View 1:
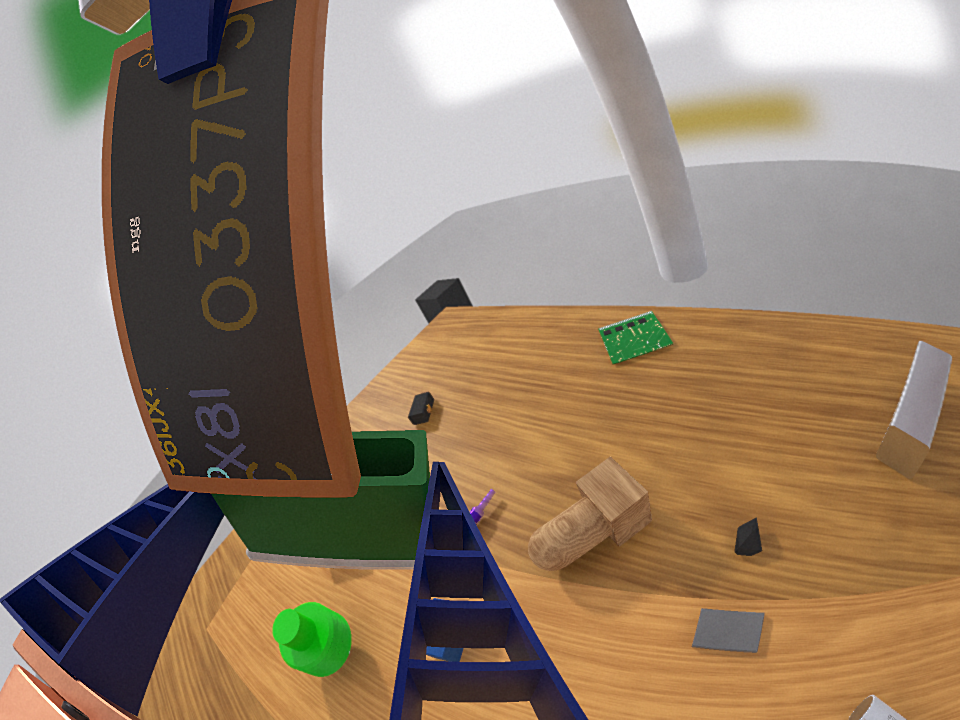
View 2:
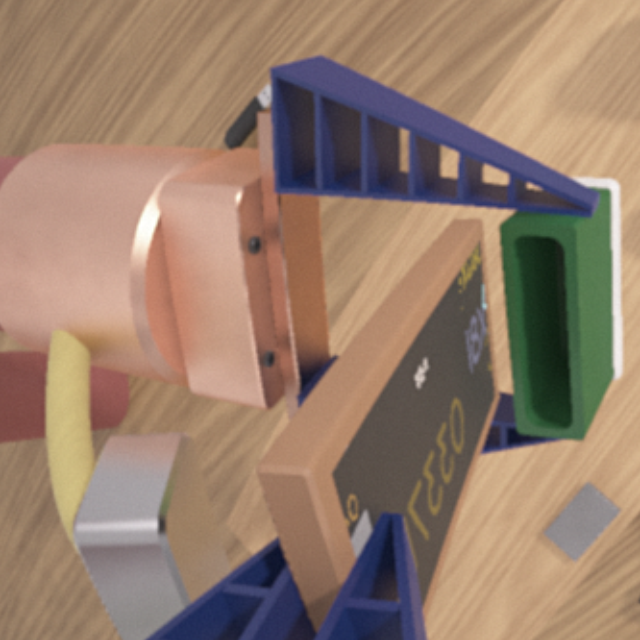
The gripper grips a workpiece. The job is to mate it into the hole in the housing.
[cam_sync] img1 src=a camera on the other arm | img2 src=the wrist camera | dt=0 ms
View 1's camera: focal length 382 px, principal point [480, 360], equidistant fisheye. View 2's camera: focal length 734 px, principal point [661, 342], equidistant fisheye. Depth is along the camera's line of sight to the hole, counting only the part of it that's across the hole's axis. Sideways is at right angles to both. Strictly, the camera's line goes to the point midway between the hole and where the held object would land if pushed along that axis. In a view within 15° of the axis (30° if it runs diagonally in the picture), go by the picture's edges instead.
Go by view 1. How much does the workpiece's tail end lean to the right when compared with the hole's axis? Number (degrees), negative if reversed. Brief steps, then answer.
Tip at [256, 486]
50 mm back along its center line: [201, 251]
If it were straight, that would be at [176, 261]
The difference has a component of 22.3 px to the right
At about 5.5 px/mm, that's 22.3 / 5.5 = 4.1 mm
Its tail end leans asin(4.1 / 50) = 5° that way, so its tip points to the left
Answer: 5
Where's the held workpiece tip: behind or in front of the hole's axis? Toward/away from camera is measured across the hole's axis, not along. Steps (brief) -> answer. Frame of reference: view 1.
View 1: tip at [256, 486], hole at [309, 456]
View 2: tip at [475, 313], hole at [543, 338]
Let g be the gap along the axis, d the offset away from view 1's camera, and s the offset to the right in view 1
s ≈ -14.9 mm
In view 1 it looks -2.8 mm out along the axis: 0.75 g + 0.65 d + 0.07 s = -2.8
In view 2 it looks 4.6 mm out along the axis: 0.55 g - 0.77 d + 0.33 s = 4.6
Solving: g = 5.2 mm, d = -8.7 mm
Answer: In front
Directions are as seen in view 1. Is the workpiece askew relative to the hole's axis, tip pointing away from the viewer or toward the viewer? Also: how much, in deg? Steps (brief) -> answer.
If it were straight, the workpiece would be seen about 48° from end-on
It's seen about 58° from end-on
Its tail end leans 58 - 48 = 10° away from the viewer, so its tip points toward the viewer
Answer: Toward, 10°
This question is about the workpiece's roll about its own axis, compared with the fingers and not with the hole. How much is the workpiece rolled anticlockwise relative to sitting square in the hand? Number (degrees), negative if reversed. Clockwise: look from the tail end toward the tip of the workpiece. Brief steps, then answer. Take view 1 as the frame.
Across its tip, its midline runs from [178, 482] to [356, 487]
Square in the fingers, that would run from [178, 482] to [356, 487]
So it's rolled about 0°
Answer: 0
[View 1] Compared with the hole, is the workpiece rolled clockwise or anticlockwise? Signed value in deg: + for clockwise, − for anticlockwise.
0
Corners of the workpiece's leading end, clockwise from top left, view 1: [184, 474], [358, 478], [353, 497], [172, 489]
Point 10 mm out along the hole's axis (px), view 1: [299, 425]
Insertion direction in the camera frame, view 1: [-0.02, 0.86, 0.50]
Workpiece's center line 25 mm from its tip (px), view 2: [451, 359]
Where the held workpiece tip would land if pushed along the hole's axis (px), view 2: [483, 304]
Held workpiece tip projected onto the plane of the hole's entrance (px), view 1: [264, 501]
